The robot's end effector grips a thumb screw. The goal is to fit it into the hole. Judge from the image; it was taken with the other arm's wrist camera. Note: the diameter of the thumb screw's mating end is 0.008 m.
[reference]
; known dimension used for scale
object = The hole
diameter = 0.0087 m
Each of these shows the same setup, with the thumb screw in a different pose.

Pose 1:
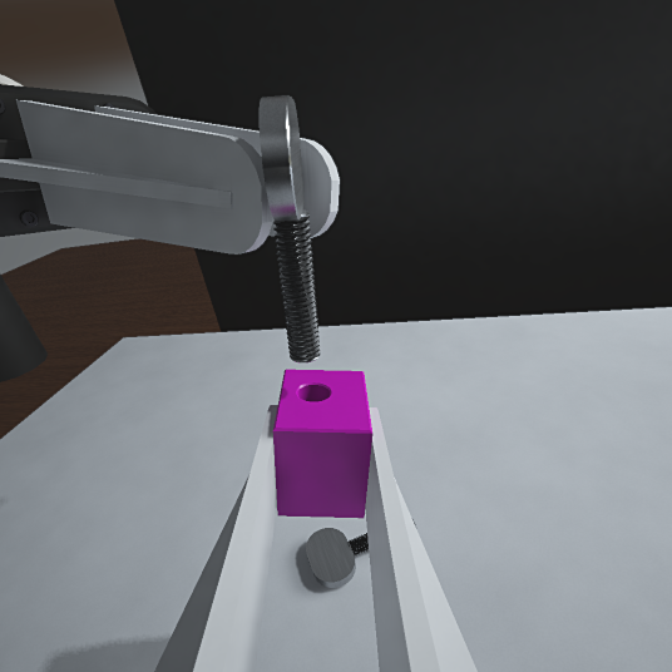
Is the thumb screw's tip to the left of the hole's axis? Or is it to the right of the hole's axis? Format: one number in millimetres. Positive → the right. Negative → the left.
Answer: -2.3
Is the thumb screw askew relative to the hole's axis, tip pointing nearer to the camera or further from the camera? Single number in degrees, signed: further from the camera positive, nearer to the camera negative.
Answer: 1
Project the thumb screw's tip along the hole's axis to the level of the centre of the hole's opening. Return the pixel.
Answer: [305, 391]
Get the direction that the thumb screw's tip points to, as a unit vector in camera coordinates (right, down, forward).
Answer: [0.07, 0.85, 0.53]

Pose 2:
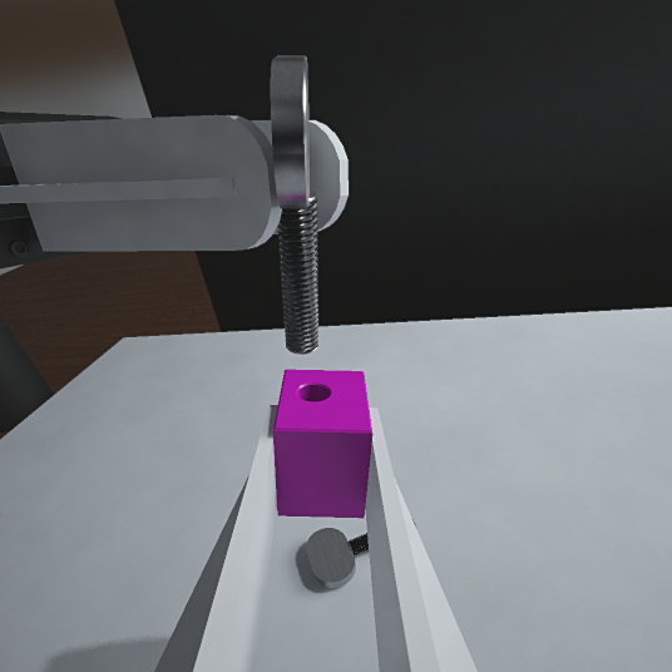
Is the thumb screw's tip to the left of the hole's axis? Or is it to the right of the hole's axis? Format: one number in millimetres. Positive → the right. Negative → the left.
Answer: -2.9
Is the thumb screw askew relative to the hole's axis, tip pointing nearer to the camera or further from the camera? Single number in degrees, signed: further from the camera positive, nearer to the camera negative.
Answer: 9
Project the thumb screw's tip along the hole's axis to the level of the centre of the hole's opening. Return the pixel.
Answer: [302, 400]
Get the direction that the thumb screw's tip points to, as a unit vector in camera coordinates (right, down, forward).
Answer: [0.01, 0.76, 0.65]
